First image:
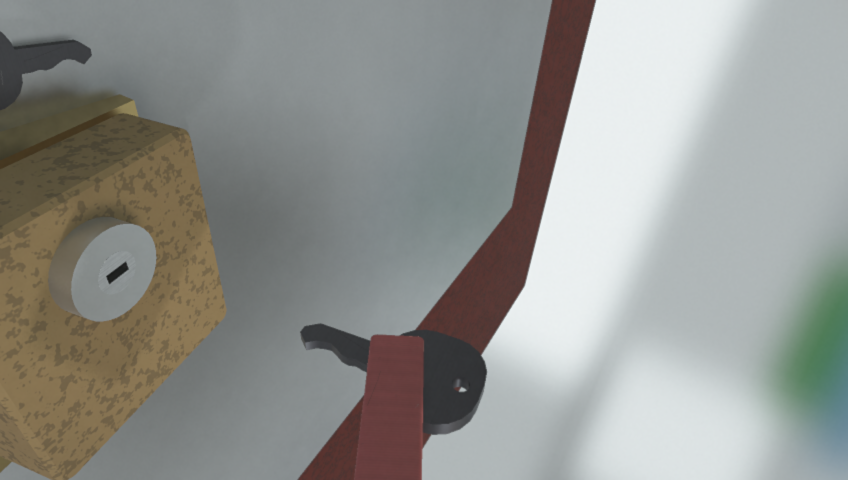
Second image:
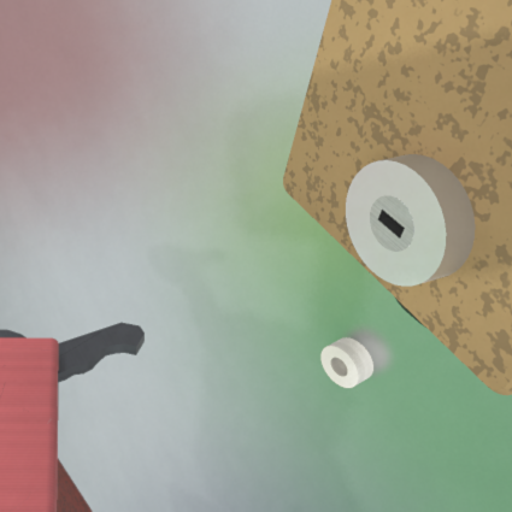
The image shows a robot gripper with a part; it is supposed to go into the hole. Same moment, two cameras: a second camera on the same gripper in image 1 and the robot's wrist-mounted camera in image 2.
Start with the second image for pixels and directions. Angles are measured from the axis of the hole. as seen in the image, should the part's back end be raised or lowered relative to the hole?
it should be raised.
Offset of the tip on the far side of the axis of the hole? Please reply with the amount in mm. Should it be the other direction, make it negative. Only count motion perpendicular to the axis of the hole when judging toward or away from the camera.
+3
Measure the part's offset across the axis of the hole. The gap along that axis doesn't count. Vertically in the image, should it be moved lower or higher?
Higher
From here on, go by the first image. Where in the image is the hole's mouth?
x=117, y=272
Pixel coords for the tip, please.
x=302, y=332
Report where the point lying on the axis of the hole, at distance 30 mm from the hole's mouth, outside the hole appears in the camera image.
x=207, y=303
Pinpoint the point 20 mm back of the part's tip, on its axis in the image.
x=377, y=359
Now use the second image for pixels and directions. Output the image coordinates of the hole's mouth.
x=391, y=223
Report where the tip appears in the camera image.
x=142, y=334
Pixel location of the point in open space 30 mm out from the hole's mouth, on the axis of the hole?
x=276, y=252
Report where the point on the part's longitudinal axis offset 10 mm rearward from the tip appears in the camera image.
x=96, y=349
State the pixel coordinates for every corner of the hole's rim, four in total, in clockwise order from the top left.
x=382, y=208, x=405, y=228, x=400, y=238, x=377, y=219
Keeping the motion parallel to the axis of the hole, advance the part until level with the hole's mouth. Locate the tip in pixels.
x=394, y=264
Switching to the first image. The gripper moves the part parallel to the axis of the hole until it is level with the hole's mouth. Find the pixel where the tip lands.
x=94, y=261
